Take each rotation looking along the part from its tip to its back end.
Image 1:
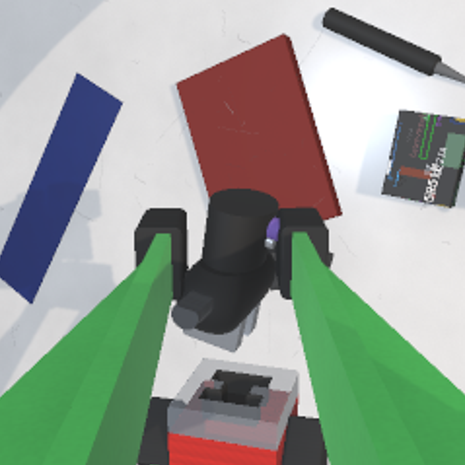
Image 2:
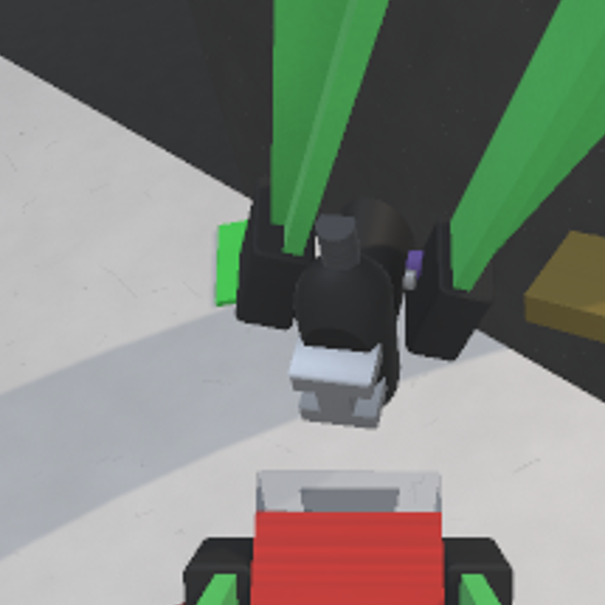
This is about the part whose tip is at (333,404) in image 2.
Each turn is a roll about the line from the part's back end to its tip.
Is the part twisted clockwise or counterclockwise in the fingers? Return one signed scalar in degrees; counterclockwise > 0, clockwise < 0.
23

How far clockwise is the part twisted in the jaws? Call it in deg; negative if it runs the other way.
-23

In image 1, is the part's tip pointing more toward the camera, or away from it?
Away
